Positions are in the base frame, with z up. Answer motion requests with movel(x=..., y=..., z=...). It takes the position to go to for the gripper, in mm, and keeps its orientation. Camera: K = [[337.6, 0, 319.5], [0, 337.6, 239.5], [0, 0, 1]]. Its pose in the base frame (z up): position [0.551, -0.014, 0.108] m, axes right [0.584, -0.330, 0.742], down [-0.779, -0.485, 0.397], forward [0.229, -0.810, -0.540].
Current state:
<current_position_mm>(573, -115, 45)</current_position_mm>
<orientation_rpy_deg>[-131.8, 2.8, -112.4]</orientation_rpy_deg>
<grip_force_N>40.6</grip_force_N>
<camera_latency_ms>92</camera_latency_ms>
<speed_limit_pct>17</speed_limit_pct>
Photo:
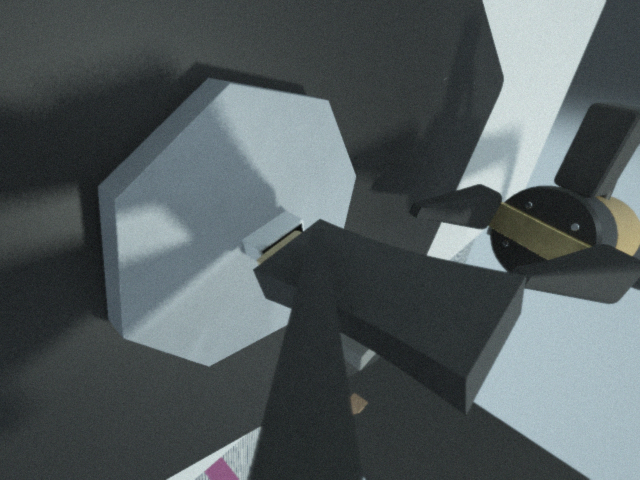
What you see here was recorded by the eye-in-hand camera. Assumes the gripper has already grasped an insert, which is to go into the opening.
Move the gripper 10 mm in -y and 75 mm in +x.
movel(x=648, y=-125, z=45)
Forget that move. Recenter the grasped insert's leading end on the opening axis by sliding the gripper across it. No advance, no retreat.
movel(x=577, y=-117, z=45)
